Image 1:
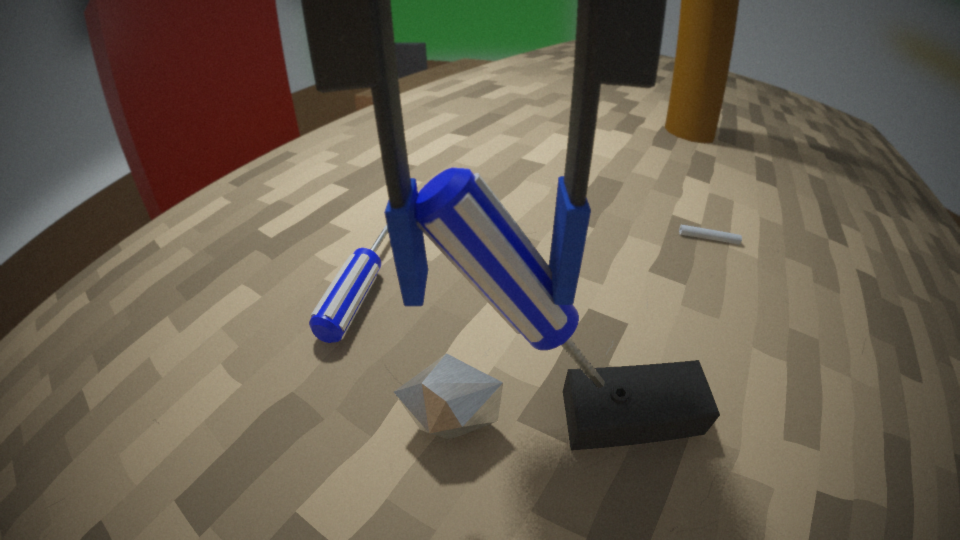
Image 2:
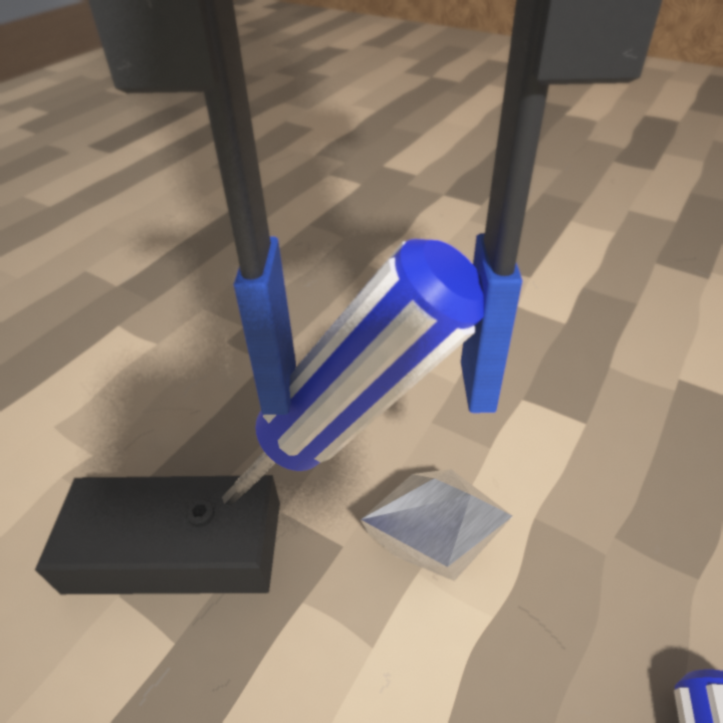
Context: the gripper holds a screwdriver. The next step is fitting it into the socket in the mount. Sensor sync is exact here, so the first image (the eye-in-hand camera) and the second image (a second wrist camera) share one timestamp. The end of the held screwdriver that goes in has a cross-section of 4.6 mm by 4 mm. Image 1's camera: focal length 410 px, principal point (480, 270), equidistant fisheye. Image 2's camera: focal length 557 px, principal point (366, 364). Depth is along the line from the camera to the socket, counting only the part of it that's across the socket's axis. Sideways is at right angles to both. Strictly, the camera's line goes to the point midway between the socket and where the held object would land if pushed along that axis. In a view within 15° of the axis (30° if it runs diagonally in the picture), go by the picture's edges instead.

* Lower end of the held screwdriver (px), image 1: (600, 384)
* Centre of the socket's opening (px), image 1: (620, 392)
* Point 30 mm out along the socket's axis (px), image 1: (638, 350)
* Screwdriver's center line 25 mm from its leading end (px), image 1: (575, 353)
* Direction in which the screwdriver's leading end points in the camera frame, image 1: [0.58, 0.66, 0.48]
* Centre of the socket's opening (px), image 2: (199, 510)
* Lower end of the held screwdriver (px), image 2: (228, 499)
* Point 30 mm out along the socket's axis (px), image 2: (174, 457)
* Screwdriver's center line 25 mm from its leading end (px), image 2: (262, 465)
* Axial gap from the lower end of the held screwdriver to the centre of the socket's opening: 0.0075 m
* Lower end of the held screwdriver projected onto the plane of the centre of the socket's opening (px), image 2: (233, 511)
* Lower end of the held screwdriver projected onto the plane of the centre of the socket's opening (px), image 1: (597, 393)

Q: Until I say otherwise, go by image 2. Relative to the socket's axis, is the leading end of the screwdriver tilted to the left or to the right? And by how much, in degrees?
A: Left, 28°

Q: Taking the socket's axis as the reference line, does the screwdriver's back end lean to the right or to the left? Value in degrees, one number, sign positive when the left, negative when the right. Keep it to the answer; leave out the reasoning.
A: -28

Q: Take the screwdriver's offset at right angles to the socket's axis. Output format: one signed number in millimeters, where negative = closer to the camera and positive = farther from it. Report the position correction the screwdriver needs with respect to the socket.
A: 5.9

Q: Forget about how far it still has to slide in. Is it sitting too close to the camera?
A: Yes

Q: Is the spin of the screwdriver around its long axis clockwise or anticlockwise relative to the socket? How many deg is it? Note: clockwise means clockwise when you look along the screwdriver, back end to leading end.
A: 0°

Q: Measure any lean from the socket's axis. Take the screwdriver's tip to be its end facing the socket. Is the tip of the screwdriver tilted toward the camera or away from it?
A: away

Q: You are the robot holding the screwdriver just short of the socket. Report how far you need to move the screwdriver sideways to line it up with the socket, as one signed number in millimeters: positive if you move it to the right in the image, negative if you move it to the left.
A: -9.5 mm

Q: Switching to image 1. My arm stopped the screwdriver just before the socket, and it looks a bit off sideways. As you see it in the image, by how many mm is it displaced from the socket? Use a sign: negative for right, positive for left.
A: +9.9 mm
